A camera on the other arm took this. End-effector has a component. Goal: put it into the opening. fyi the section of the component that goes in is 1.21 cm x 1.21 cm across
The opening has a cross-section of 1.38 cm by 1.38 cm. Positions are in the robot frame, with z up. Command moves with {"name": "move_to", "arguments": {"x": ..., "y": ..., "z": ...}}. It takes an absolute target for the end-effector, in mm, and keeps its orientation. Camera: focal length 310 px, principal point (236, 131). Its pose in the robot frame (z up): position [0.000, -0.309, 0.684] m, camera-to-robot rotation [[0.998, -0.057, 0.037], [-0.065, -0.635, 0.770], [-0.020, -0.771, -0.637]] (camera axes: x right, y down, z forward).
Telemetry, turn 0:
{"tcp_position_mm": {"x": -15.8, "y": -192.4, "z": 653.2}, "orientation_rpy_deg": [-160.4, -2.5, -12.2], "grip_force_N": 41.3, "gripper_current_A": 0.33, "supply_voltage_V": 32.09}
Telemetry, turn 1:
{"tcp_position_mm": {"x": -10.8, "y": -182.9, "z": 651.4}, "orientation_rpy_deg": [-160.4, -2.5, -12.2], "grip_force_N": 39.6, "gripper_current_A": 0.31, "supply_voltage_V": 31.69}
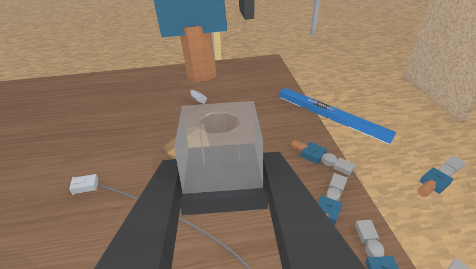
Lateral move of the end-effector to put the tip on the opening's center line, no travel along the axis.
{"name": "move_to", "arguments": {"x": -4.6, "y": -214.2, "z": 655.4}}
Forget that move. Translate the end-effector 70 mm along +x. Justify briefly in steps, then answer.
Now at {"x": -10.8, "y": -182.9, "z": 651.4}
Move by {"x": 70.0, "y": 0.0, "z": 0.0}
x: -10.8 + 70.0 = 59.2
y: -182.9 + 0.0 = -182.9
z: 651.4 + 0.0 = 651.4
Final answer: {"name": "move_to", "arguments": {"x": 59.2, "y": -182.9, "z": 651.4}}
